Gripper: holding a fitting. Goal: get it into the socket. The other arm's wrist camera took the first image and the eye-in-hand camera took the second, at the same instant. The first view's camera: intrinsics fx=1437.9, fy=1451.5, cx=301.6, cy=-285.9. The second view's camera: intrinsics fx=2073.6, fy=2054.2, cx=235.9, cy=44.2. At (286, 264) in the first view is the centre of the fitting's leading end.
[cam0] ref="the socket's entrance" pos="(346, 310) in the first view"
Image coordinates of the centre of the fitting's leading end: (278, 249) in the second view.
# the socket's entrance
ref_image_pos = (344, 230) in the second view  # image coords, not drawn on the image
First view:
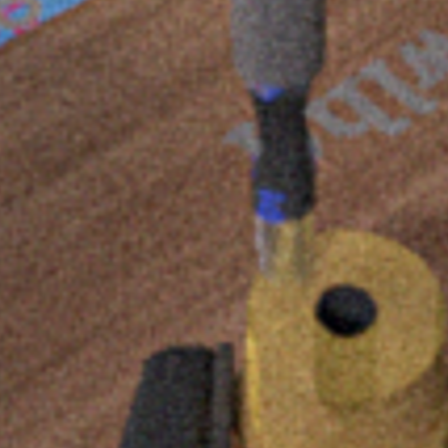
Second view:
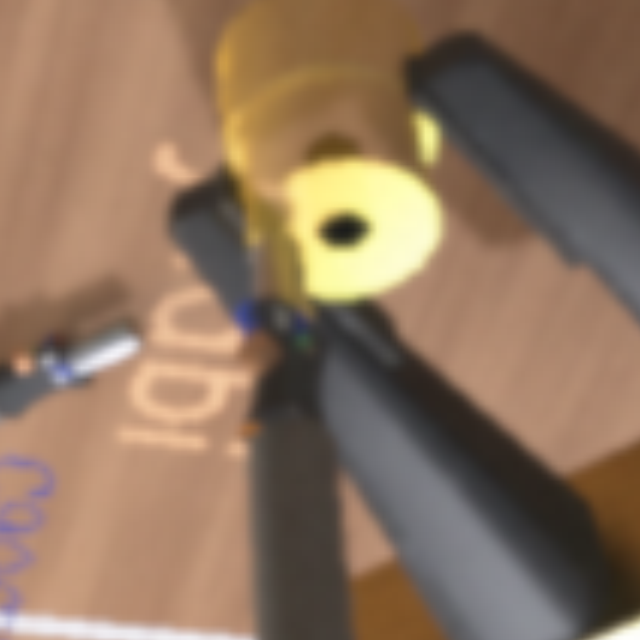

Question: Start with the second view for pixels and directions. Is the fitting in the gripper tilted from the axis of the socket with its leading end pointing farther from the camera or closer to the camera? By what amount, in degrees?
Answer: 1° farther
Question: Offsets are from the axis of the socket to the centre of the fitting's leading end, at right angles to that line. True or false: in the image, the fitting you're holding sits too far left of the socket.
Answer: True
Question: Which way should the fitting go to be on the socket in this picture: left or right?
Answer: right
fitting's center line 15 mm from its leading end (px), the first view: (282, 128)
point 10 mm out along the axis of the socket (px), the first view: (347, 225)
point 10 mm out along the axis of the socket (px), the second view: (356, 315)
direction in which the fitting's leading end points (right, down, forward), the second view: [-0.03, -0.63, 0.78]
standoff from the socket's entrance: 1.6 mm
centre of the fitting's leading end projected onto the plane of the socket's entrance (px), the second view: (276, 236)
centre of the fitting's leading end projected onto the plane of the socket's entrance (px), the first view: (287, 278)
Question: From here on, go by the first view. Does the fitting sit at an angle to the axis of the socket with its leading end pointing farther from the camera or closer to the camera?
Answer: closer
